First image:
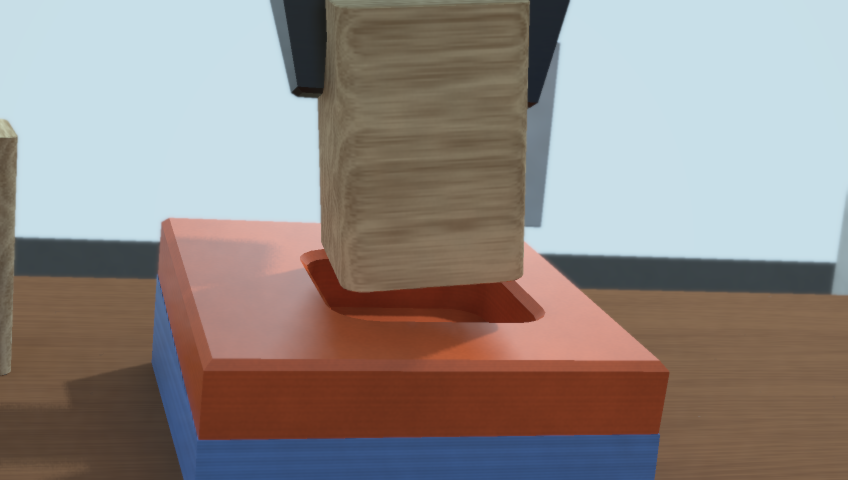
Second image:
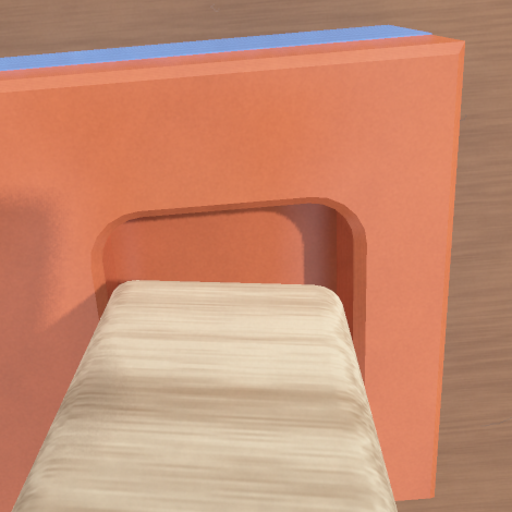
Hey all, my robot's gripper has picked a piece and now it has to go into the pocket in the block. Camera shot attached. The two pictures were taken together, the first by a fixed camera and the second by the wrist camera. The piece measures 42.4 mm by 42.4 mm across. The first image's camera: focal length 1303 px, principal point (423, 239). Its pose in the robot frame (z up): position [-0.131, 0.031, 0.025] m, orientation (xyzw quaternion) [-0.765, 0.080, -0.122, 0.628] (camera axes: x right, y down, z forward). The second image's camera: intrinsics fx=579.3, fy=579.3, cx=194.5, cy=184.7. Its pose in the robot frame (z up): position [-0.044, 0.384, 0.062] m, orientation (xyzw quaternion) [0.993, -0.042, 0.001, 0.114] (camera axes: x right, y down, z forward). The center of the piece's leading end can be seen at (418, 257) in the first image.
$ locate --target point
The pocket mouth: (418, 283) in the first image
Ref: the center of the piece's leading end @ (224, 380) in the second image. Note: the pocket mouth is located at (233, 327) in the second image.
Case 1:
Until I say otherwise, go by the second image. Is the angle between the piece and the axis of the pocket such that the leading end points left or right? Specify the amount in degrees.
Right, 7°
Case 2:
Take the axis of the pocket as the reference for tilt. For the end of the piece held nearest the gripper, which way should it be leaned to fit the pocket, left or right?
right
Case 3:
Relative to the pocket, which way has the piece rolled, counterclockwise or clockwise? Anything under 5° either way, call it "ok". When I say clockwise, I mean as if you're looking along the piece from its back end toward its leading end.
ok
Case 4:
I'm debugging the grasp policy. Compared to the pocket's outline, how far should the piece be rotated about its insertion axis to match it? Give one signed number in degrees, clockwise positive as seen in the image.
-3°
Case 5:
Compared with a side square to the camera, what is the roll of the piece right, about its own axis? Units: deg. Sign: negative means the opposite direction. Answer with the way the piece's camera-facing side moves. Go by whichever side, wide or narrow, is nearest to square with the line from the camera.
-4
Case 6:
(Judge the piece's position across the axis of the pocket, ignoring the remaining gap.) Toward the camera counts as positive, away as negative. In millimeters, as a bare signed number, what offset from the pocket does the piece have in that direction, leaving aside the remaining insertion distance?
-5.8
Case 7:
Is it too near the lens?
No
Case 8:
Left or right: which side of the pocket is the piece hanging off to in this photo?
left
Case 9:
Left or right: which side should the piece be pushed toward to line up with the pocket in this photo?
right
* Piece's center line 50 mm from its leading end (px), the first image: (417, 49)
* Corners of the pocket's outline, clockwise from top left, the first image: (302, 250), (482, 255), (547, 320), (341, 317)
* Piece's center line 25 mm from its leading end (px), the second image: (216, 488)
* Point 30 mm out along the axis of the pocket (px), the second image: (249, 436)
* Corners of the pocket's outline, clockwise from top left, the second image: (95, 224), (357, 203), (354, 417), (126, 435)
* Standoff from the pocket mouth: 8.6 mm
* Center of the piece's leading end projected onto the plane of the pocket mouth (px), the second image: (222, 353)
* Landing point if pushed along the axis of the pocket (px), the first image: (414, 291)
